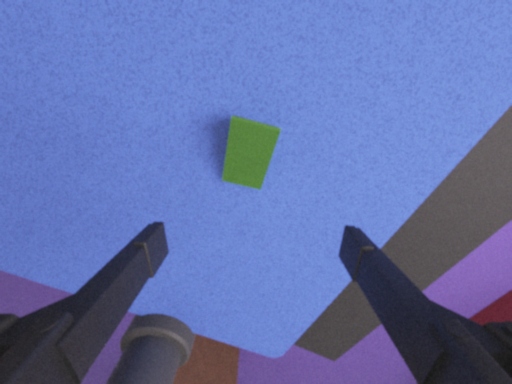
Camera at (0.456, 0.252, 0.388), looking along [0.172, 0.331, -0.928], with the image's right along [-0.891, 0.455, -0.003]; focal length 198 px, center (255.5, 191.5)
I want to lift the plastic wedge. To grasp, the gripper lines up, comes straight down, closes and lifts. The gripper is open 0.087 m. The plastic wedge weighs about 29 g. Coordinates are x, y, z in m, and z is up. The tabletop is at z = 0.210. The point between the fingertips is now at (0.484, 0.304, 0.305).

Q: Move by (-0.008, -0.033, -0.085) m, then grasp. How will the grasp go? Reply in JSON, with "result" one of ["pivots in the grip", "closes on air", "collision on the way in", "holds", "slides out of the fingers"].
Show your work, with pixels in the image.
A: Open fingertips: (193, 144) and (297, 146)
Their height above the table: 0.010 m
Way in: clear.
The fingers overlap it by 0.013 m from their tips.
Width at the pads: 0.040 m
Once gripped, the pads press on it about 10° from head-on.
Weight: about 29 g
Center of mass: (250, 147), 0.003 m horizontally from the middle of where it's gripped
The pads can hold that.
Answer: {"result": "holds"}
